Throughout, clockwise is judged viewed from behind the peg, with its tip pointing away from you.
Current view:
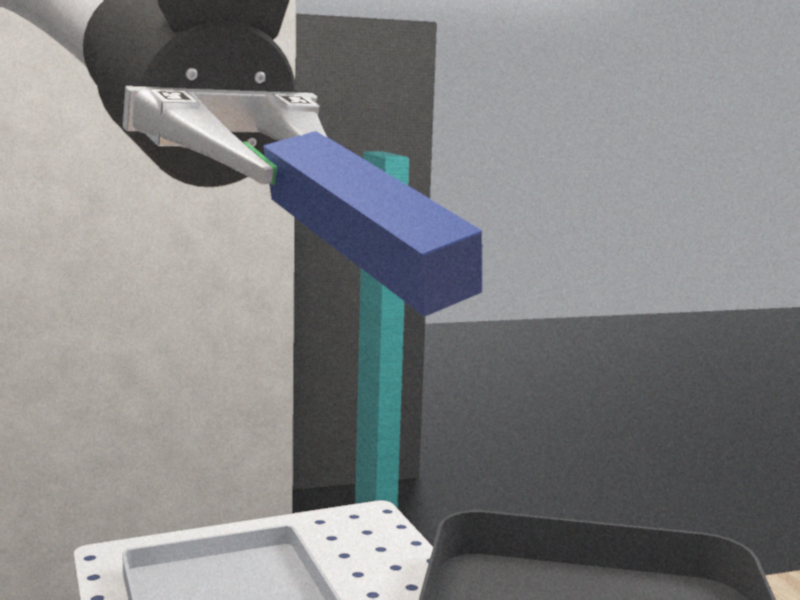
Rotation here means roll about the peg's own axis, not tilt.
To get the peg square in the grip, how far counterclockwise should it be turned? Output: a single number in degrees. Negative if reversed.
16
